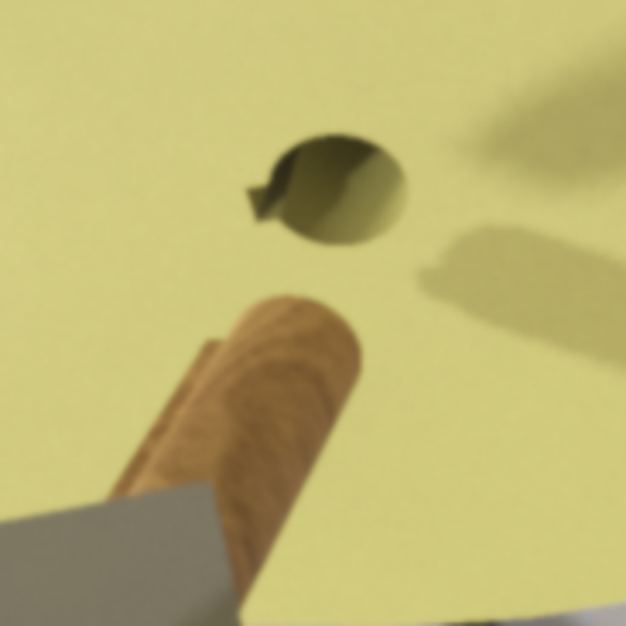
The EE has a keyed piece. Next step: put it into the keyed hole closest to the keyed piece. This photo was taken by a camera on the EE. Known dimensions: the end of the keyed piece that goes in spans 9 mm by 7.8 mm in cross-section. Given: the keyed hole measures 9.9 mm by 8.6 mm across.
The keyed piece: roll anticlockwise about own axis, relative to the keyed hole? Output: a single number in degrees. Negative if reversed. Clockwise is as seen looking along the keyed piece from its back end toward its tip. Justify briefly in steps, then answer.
Across its tip, its midline runs from [219, 354] to [374, 354]
Matched to the keyed hole, that would run from [220, 360] to [373, 348]
So it's rolled about 5° clockwise
Answer: -5

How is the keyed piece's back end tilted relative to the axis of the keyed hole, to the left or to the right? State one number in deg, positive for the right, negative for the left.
-8

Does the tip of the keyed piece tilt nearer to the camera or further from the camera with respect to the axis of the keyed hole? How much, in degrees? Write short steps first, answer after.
If it were straight, the keyed piece would be seen about 42° from end-on
It's seen about 34° from end-on
Its back end leans 42 - 34 = 8° nearer to the camera, so its tip points further from the camera
Answer: 8° further

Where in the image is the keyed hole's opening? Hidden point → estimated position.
[336, 191]

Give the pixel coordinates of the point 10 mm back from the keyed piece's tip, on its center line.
[241, 448]

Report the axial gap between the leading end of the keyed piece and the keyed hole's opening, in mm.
15.4

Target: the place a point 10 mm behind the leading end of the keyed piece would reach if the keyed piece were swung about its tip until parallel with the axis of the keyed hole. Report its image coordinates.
[263, 476]

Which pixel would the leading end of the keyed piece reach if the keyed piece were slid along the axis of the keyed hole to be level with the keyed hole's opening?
[336, 191]
